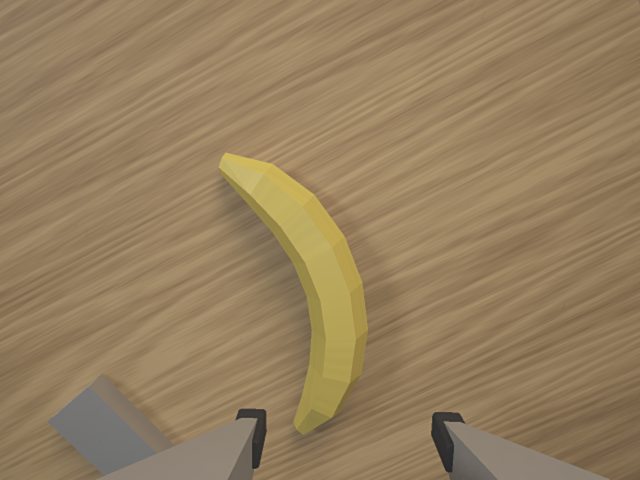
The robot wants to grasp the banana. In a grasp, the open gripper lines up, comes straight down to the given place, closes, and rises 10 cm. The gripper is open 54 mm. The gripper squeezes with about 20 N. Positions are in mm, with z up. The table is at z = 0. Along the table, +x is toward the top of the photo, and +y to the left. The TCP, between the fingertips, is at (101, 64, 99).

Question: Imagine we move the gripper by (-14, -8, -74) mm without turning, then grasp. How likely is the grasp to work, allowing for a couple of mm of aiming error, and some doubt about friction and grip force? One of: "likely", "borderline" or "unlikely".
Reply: borderline

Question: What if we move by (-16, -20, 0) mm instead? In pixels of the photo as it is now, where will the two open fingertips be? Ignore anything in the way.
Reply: (326, 465) and (487, 468)

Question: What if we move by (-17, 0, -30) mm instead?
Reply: (277, 414) and (410, 417)
